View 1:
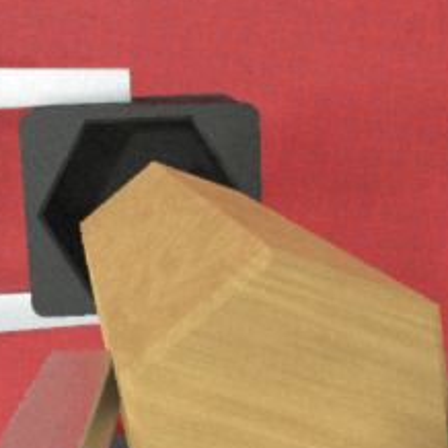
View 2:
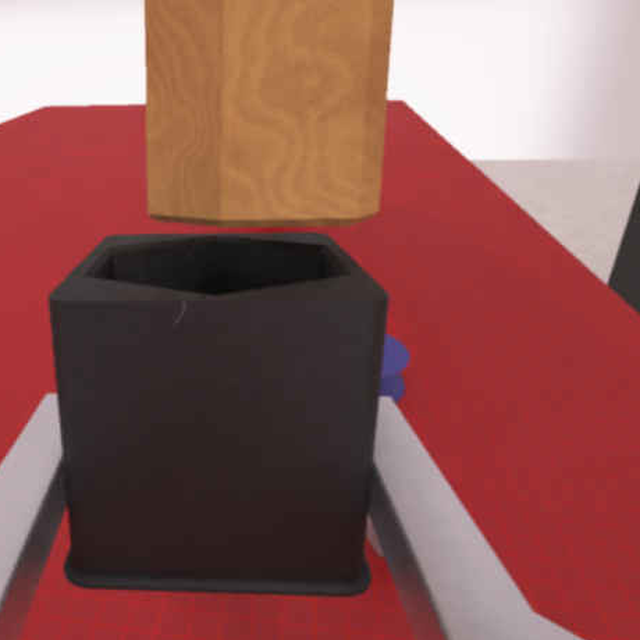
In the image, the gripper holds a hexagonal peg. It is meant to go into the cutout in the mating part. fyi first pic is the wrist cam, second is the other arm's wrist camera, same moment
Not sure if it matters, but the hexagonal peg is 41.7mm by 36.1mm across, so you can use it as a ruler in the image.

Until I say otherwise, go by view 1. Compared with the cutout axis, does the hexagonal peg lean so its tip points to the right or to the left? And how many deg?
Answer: left, 4.6°
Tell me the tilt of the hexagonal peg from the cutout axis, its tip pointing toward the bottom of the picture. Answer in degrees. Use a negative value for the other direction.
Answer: -0.3
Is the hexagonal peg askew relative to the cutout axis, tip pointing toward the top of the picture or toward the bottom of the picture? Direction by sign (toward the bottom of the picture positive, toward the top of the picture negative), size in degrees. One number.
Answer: -0.3
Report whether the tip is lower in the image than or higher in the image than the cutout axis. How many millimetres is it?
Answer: lower, 8.6 mm
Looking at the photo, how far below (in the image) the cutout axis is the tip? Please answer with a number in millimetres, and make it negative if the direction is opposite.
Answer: 8.6
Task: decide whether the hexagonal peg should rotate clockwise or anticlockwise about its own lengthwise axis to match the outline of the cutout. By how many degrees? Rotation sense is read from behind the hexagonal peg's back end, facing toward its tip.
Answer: anticlockwise, 22.5°
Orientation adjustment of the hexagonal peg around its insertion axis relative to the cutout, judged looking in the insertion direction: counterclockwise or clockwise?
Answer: counterclockwise
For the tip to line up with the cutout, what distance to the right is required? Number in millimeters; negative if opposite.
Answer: -5.1
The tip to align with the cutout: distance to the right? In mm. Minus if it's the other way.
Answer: -5.1
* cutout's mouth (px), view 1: (144, 211)
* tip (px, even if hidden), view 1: (169, 253)
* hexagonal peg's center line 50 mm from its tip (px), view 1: (209, 308)
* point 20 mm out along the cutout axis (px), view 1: (147, 224)
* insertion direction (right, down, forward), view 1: [-0.09, -0.18, 0.98]
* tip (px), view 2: (264, 219)
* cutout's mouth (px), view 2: (215, 259)
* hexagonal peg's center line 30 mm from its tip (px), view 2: (269, 36)
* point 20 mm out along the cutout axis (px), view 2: (215, 139)
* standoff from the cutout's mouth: 6.1 mm
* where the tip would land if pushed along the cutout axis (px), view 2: (263, 253)
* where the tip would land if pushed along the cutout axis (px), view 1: (167, 248)
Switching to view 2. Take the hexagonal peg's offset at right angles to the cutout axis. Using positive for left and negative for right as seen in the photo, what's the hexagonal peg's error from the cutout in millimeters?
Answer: -8.5 mm
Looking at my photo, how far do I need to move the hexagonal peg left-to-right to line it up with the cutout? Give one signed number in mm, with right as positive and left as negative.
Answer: -8.5 mm
